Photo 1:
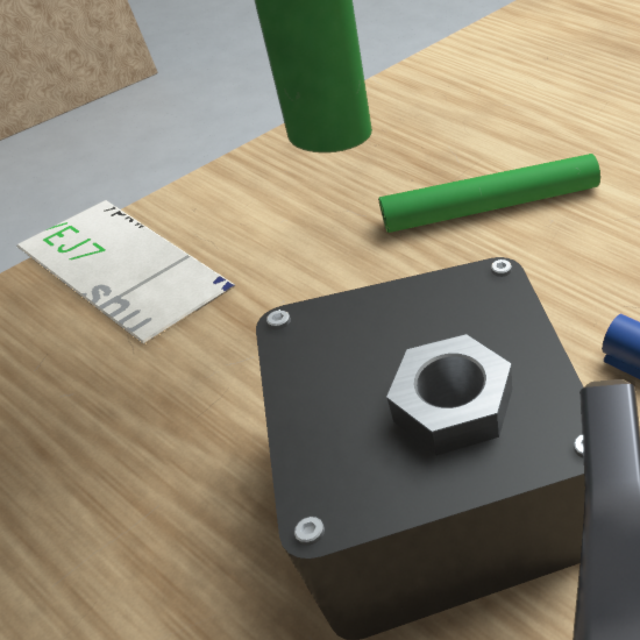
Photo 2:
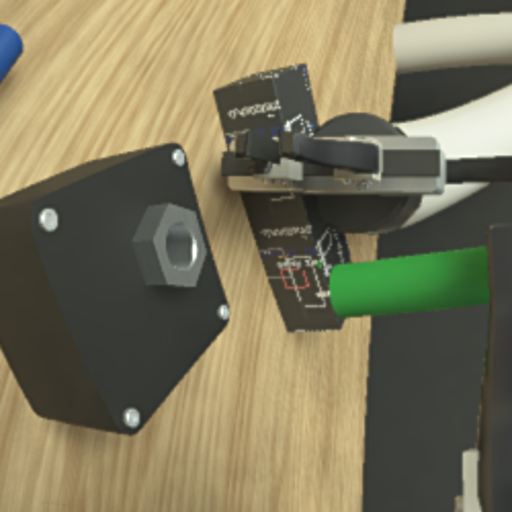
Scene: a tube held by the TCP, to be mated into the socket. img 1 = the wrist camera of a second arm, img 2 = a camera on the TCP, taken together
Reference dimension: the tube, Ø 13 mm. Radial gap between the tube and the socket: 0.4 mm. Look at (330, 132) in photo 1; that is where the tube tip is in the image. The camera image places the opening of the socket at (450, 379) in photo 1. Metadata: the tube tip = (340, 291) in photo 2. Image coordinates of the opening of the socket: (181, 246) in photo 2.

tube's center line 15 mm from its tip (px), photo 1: (311, 35)
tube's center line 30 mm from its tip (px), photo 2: (463, 278)
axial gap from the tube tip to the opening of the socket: 52 mm
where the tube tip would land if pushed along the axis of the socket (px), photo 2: (171, 299)
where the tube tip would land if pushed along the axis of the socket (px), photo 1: (385, 352)
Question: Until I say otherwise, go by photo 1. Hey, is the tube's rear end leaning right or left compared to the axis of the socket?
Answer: right
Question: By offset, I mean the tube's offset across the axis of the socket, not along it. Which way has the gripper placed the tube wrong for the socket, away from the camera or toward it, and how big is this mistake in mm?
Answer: Away from the camera, 11 mm.
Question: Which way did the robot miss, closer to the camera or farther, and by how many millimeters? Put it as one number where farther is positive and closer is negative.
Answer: +11 mm
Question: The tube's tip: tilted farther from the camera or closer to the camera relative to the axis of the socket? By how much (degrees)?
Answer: closer, 2°
